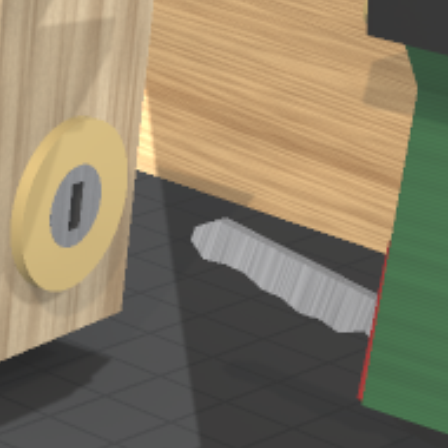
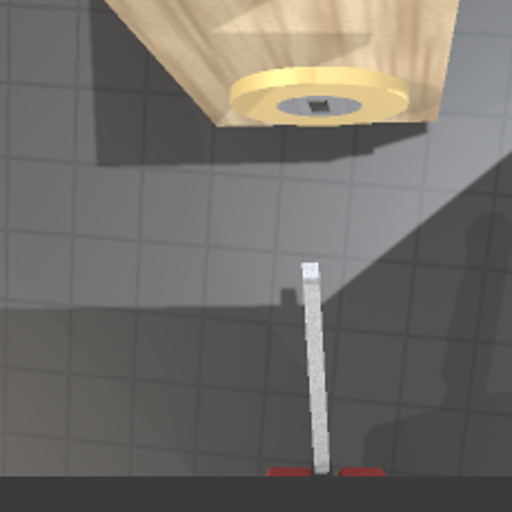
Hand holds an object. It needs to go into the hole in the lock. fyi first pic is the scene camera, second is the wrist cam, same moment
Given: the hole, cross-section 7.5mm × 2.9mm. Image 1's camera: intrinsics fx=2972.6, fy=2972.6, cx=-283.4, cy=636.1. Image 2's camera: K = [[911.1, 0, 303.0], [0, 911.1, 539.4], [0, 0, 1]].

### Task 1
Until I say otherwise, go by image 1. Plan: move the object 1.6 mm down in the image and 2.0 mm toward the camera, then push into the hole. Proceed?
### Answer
No. That move goes the wrong way. Swing the object's back end 9 deg up in the image and 7 deg toward the camera, pivoting on its tip. Turn it 6 deg counterclockwise, as seen from its back end. Shift the object 1.6 mm down in the image and 2.0 mm away from the camera. Then slide it straight in.
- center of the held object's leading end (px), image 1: [197, 232]
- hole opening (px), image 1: [75, 206]
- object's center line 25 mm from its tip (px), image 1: [339, 304]
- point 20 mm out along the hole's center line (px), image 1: [184, 239]
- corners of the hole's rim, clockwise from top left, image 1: [72, 184], [83, 180], [79, 227], [67, 231]
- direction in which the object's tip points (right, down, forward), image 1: [-0.75, -0.48, 0.46]
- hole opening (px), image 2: [319, 106]
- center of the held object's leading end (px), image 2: [309, 261]
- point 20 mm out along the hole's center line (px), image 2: [318, 243]
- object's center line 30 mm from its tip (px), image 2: [320, 445]
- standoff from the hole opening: 22.9 mm
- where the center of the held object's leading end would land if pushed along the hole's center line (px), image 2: [310, 103]
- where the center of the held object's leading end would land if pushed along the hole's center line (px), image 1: [72, 193]
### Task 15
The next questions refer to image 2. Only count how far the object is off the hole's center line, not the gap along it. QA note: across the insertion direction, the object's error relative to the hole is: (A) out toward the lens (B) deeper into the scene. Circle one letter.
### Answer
A
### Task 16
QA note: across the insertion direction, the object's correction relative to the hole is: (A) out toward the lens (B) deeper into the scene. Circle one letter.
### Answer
B
